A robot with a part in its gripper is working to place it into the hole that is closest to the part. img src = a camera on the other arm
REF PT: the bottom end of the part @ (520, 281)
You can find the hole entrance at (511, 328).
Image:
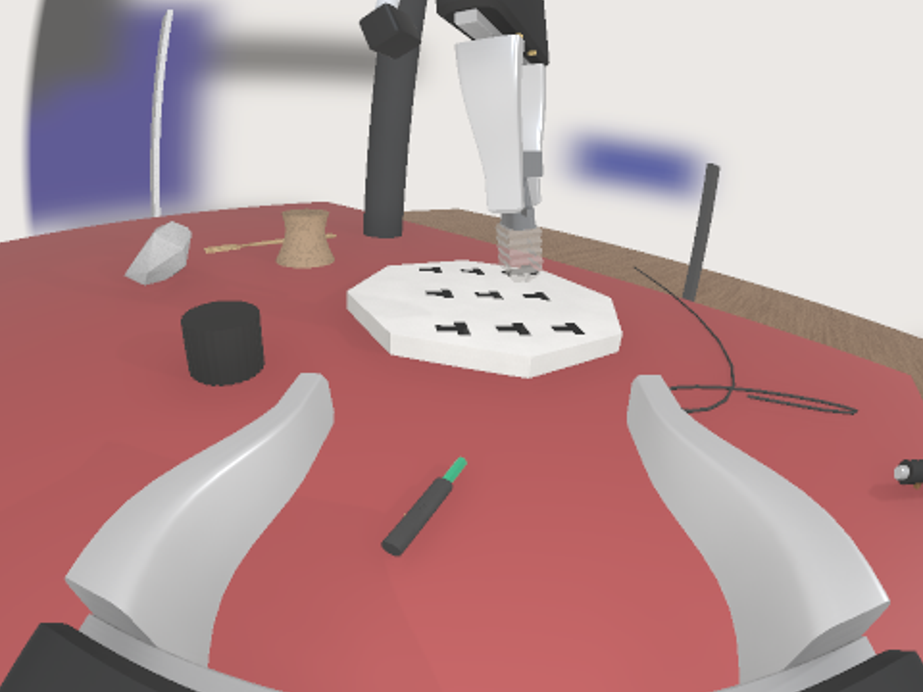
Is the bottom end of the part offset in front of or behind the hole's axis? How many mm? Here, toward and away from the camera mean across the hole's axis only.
Unclear from this view: probably between 4.0 mm in front and 9.0 mm behind. A closer look or another angle would help.

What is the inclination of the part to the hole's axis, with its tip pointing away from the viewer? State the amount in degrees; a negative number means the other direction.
+3

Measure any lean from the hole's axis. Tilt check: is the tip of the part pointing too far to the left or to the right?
right

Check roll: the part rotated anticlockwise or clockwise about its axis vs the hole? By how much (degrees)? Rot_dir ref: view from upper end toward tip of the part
Hard to tell from this view: somewhere between 3° clockwise and 28° anticlockwise. I'd look again from closer, or from another side.
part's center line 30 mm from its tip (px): (517, 228)
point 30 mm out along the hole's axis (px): (517, 279)
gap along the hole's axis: 28.7 mm
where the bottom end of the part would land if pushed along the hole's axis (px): (514, 328)
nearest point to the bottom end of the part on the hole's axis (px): (517, 281)
